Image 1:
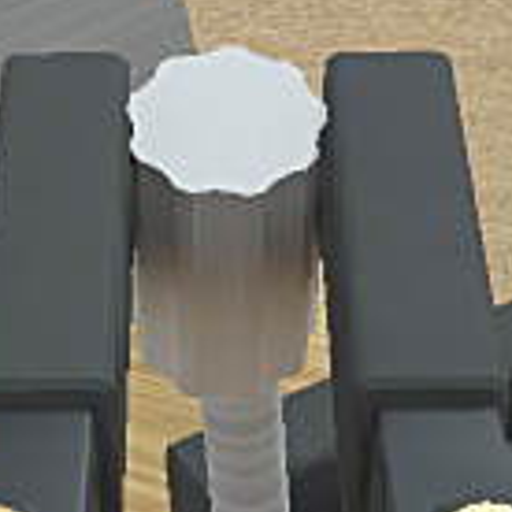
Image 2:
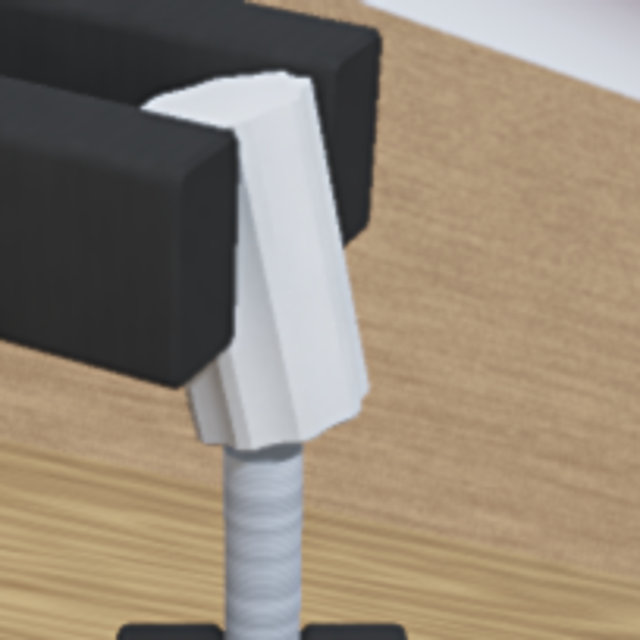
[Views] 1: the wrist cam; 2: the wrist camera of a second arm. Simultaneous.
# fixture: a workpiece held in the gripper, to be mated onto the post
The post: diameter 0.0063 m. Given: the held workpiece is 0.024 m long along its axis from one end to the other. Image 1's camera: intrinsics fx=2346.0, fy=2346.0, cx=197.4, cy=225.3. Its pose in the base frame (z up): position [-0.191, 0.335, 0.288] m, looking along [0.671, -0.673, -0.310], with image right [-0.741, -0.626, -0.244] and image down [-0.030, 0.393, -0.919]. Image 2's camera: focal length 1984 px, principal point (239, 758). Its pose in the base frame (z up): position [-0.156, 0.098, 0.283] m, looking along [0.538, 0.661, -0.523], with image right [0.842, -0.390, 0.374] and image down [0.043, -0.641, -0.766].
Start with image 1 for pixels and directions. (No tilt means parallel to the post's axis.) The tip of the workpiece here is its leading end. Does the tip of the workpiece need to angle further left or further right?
Further right
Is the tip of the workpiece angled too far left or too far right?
Too far left
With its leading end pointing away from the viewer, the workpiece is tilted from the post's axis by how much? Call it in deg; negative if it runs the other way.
12
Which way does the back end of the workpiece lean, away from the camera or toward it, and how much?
Toward the camera, 12 degrees.
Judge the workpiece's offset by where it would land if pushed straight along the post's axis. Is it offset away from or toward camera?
Away
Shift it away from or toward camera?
Toward
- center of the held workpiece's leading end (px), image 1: (224, 330)
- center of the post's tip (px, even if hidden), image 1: (237, 365)
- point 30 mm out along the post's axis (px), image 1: (209, 44)
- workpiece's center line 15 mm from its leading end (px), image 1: (225, 203)
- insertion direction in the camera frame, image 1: [0.08, 0.78, 0.62]
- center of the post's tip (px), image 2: (263, 446)
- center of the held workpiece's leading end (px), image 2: (280, 412)
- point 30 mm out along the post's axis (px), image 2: (266, 52)
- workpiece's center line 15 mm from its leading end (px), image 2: (240, 225)
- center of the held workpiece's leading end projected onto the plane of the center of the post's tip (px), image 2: (280, 445)
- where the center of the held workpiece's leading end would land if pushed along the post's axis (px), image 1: (227, 357)
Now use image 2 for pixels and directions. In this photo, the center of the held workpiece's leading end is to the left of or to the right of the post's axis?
right
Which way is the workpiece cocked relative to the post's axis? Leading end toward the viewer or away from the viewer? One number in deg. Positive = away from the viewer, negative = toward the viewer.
-2
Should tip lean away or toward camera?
away
